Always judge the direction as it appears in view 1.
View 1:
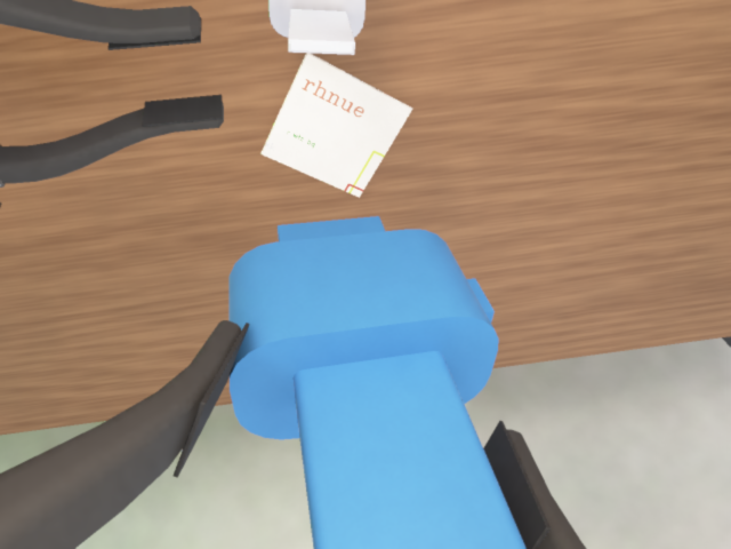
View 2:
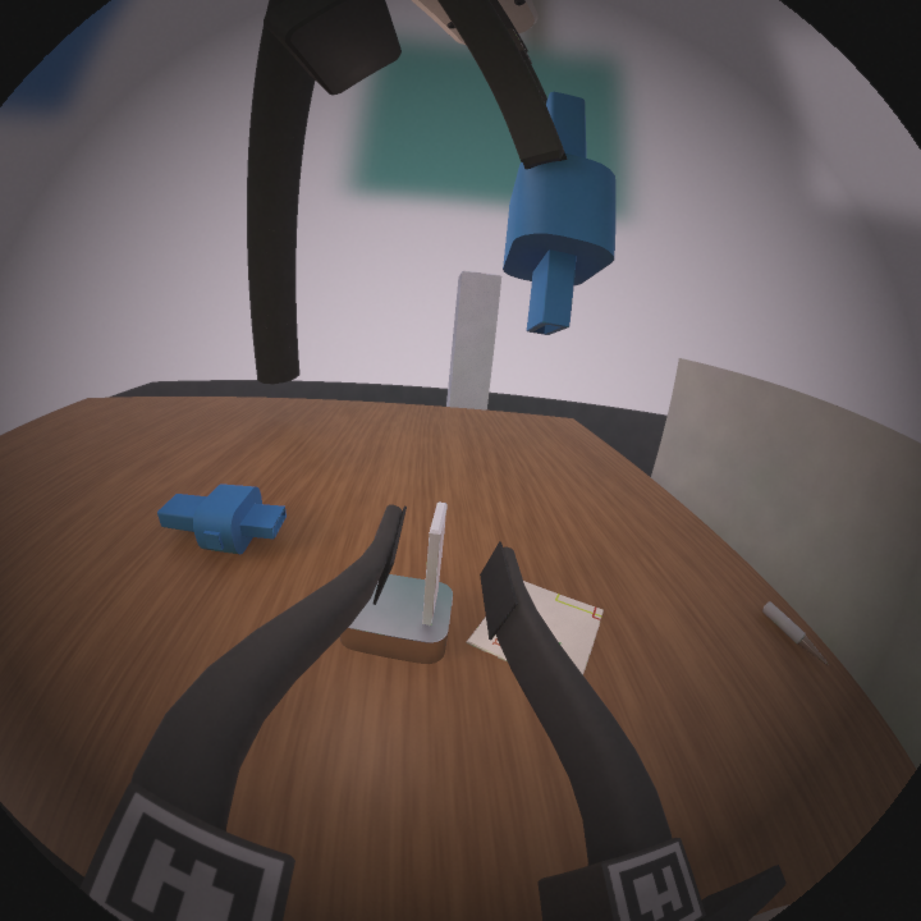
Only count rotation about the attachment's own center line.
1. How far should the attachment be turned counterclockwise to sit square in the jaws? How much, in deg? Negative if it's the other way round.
-21
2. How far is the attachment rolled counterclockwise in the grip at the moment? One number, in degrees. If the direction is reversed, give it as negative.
+21
